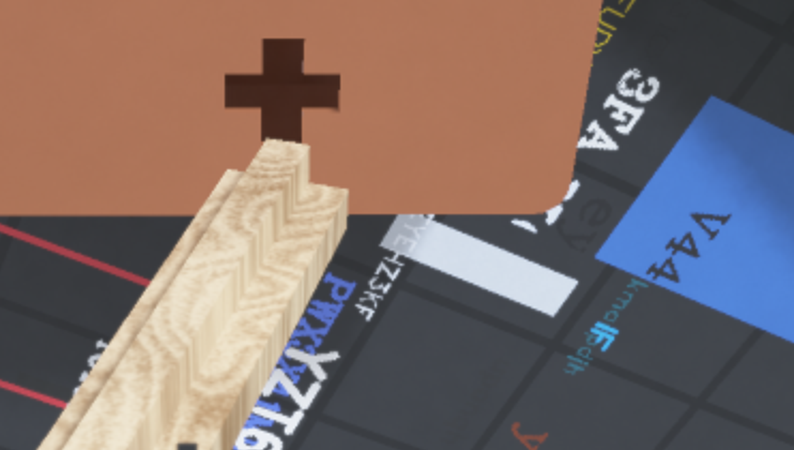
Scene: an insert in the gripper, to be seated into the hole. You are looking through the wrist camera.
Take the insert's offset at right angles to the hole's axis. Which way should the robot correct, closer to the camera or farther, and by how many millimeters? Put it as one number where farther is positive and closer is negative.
-1.1 mm

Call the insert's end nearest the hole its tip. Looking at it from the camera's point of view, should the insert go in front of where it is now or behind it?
front

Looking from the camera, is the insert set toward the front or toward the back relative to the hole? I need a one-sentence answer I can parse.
It is set toward the back.

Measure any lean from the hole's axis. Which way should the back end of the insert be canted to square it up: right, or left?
It should be canted right.

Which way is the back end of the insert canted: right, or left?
It's canted left.

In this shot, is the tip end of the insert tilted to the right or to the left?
It's tilted to the right.
